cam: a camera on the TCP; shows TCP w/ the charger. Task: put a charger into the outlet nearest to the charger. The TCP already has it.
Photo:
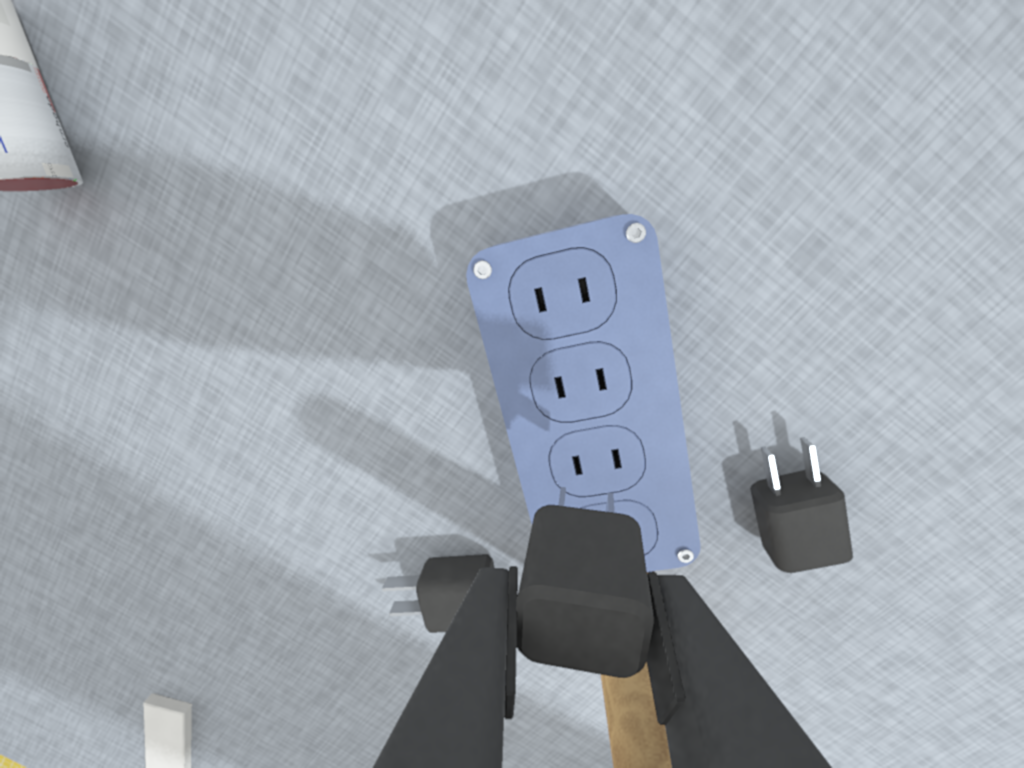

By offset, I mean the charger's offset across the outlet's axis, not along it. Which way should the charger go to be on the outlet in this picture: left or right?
right

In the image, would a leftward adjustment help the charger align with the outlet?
No

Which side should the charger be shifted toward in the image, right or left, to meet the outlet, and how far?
Right, 4.7 mm

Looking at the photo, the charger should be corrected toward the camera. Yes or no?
No

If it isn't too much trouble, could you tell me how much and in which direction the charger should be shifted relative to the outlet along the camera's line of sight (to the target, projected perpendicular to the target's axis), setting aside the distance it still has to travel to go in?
2.3 mm away from the camera

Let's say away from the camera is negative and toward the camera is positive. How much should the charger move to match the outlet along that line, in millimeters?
-2.3 mm

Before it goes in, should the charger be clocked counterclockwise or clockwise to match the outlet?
counterclockwise

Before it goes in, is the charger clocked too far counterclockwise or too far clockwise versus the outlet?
clockwise

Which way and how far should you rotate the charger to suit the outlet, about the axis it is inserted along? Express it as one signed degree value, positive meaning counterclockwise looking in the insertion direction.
+16°

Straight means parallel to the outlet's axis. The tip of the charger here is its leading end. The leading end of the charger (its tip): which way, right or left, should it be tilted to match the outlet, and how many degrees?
Left, 5°
